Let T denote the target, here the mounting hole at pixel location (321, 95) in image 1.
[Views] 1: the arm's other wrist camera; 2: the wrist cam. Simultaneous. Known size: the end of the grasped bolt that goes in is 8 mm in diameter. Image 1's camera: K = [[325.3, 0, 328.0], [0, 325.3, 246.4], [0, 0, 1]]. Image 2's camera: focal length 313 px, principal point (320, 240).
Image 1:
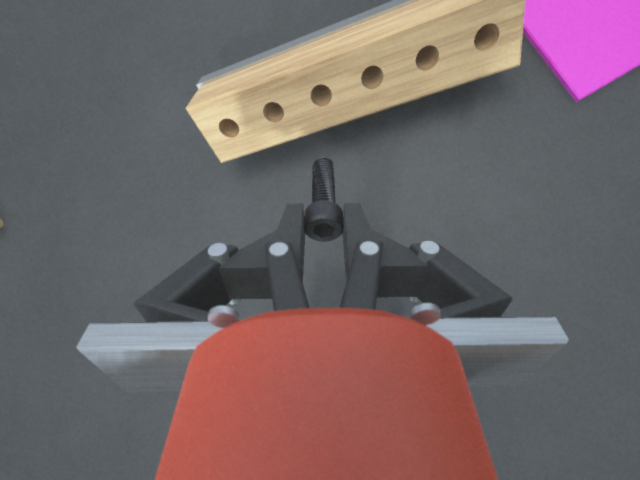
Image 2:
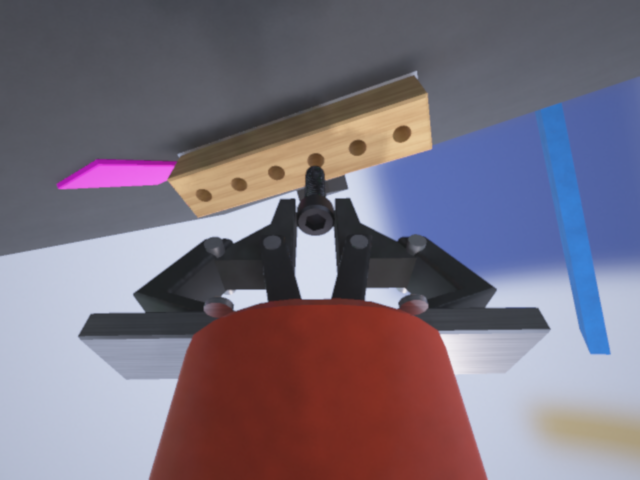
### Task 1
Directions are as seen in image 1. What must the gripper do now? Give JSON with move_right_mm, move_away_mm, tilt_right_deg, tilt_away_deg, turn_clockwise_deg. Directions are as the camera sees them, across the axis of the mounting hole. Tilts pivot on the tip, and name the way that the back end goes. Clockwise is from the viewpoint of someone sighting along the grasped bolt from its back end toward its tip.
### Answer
{"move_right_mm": -0.7, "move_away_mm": -12.7, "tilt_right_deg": 0, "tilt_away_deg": -5, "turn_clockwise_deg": 0}
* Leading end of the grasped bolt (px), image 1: (323, 165)
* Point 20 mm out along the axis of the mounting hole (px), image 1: (321, 117)
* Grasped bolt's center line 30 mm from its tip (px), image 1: (323, 224)
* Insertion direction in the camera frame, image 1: [-0.02, -0.72, 0.69]
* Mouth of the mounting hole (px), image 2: (315, 160)
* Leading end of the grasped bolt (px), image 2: (315, 174)
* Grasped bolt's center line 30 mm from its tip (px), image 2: (315, 218)
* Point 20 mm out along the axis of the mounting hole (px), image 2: (316, 184)
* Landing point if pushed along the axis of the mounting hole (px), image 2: (314, 136)
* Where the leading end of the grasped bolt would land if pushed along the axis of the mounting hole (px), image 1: (322, 125)
